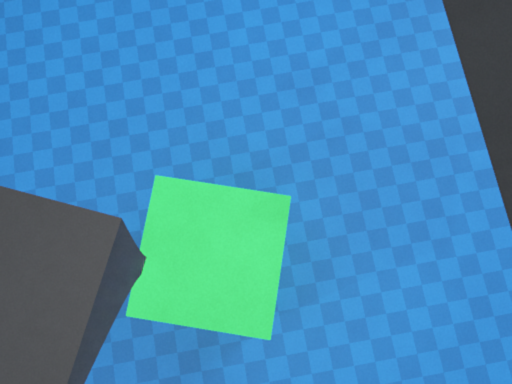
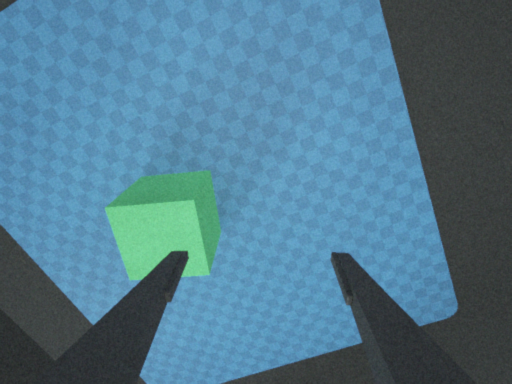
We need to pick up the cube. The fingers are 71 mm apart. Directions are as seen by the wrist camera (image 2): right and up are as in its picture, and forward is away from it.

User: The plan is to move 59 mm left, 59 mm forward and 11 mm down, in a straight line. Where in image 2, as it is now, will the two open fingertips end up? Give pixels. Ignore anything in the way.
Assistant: [125, 251] and [224, 253]

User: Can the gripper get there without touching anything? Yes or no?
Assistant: No
